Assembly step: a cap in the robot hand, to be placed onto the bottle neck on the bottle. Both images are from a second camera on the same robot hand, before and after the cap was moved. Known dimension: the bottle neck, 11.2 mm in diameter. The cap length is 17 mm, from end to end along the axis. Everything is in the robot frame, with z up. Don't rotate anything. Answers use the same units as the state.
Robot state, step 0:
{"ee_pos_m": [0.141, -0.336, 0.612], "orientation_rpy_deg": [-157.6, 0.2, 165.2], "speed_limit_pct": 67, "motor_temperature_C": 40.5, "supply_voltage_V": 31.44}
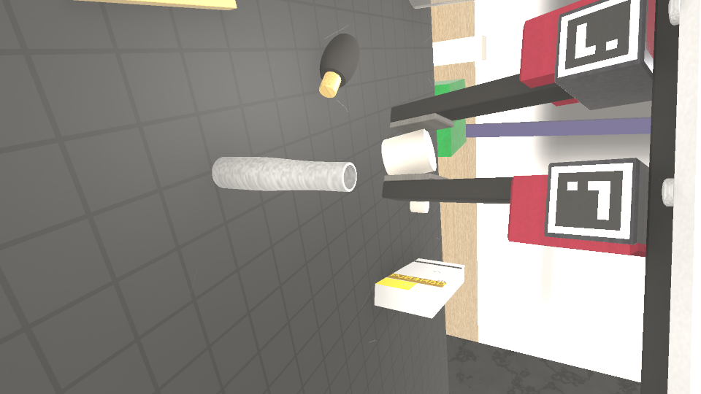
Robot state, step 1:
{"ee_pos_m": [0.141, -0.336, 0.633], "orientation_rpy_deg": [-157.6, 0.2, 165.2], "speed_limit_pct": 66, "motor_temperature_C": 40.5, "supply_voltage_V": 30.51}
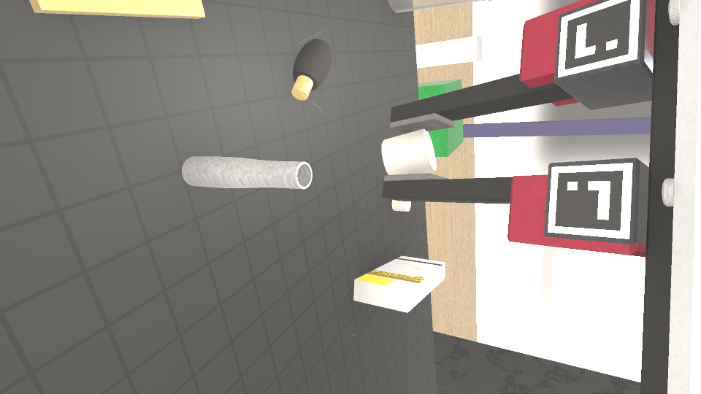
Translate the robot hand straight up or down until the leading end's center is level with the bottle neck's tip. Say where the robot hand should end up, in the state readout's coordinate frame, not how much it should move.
[0.141, -0.336, 0.602]
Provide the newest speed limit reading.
66%
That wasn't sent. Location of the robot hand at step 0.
[0.141, -0.336, 0.612]
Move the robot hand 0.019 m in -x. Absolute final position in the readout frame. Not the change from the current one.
[0.122, -0.336, 0.633]
